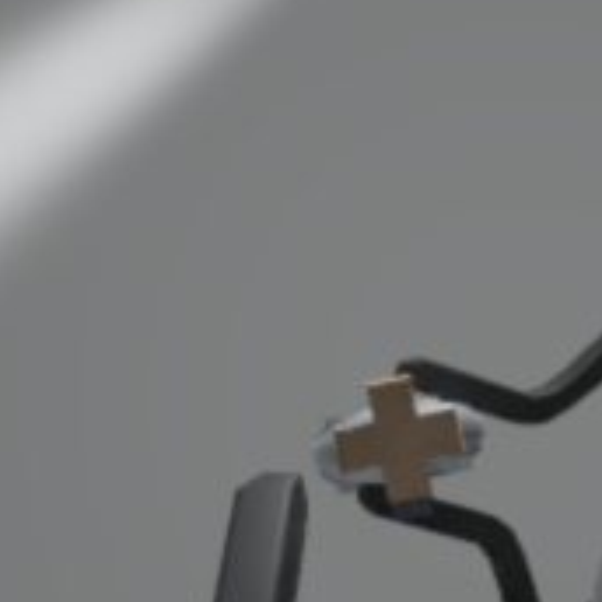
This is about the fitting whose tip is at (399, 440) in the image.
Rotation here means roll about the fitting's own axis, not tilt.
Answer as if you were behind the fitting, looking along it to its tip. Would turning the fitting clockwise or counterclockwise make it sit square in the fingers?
Counterclockwise
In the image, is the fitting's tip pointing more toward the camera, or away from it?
Toward
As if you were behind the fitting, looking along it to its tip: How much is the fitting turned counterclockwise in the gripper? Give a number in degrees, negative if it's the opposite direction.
-27.9
